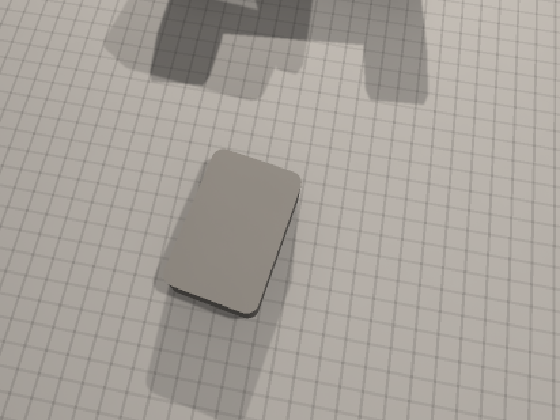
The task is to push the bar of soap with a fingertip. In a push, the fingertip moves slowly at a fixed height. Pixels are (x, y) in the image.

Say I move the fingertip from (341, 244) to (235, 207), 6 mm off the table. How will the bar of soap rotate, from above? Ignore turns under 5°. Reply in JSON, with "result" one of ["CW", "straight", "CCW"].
{"result": "CCW"}
